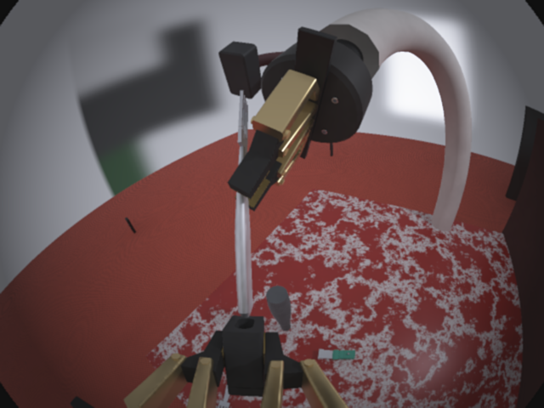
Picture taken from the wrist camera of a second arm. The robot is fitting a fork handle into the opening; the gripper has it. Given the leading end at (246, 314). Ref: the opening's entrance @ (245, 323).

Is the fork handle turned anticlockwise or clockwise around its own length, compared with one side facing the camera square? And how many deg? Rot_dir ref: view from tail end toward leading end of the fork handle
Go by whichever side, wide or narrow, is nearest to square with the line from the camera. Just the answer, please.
12° clockwise

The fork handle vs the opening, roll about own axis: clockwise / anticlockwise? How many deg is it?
4° clockwise

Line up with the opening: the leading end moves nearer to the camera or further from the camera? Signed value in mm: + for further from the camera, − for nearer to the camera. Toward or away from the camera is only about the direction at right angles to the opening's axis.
-2.5

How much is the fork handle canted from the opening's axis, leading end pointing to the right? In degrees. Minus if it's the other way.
1

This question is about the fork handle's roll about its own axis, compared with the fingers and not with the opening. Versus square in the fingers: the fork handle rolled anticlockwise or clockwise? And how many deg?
4° clockwise

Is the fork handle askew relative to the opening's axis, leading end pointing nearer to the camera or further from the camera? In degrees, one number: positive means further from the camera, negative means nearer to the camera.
6

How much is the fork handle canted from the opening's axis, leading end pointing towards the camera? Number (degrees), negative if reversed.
-6

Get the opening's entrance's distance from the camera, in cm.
12.0 cm

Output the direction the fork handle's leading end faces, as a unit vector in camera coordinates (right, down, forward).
[0.03, 0.99, -0.14]

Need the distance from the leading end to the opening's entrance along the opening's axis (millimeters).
4.4

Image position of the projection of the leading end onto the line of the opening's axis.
(244, 315)
